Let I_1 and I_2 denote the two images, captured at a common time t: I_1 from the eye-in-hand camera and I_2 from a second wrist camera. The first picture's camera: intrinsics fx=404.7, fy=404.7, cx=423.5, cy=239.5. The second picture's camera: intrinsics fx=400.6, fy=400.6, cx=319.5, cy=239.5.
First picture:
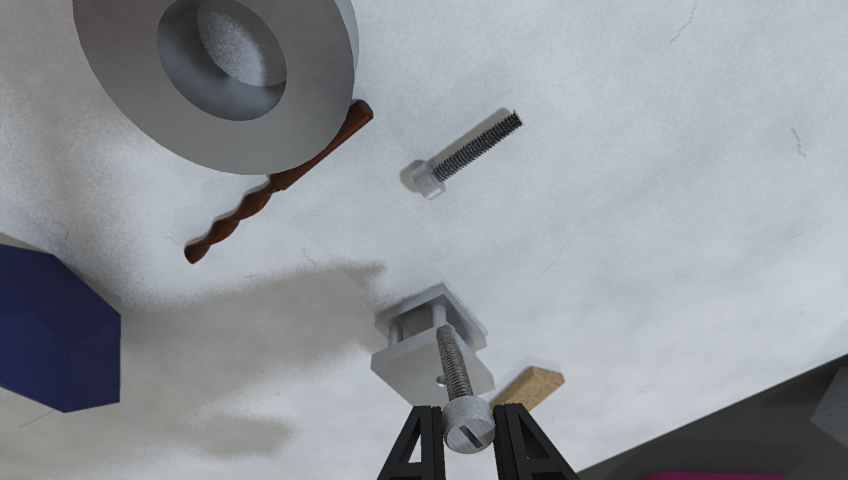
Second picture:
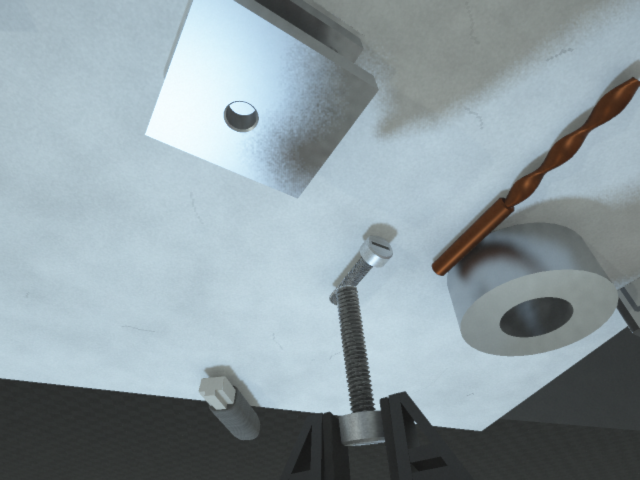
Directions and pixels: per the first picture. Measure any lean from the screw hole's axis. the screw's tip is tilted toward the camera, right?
no
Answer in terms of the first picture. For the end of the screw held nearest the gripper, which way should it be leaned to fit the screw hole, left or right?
left
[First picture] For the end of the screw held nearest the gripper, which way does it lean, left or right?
right
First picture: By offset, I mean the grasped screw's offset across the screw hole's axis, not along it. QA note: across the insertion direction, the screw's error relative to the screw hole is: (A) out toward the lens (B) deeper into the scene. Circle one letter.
A
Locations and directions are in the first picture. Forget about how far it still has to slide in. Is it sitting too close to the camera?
Yes
